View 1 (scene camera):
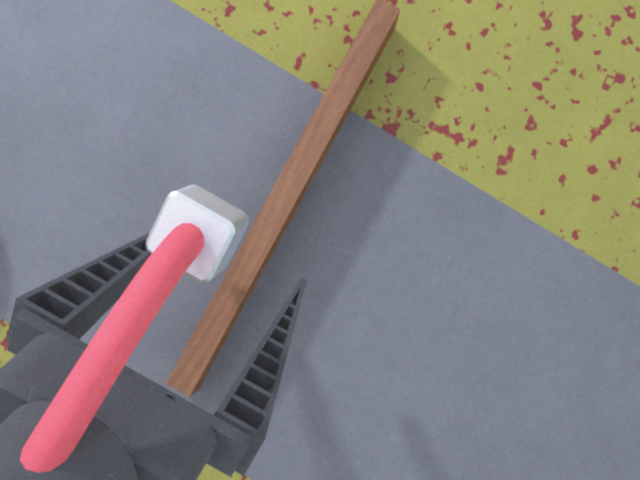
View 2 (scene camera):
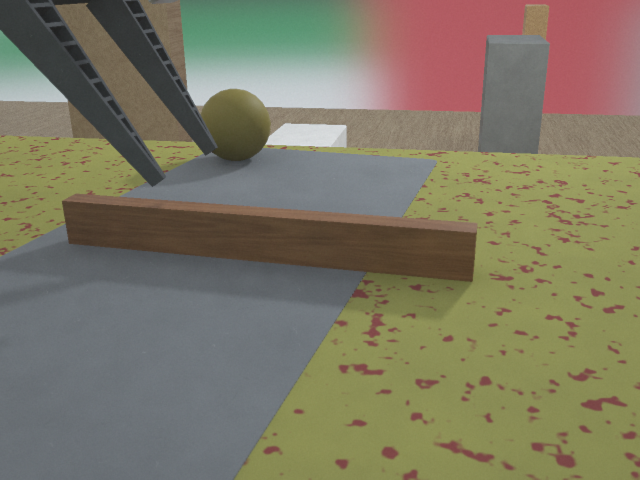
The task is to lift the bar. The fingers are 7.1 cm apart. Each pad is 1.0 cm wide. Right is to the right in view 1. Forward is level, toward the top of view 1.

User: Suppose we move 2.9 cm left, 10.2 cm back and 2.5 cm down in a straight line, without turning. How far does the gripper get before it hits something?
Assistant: All the way
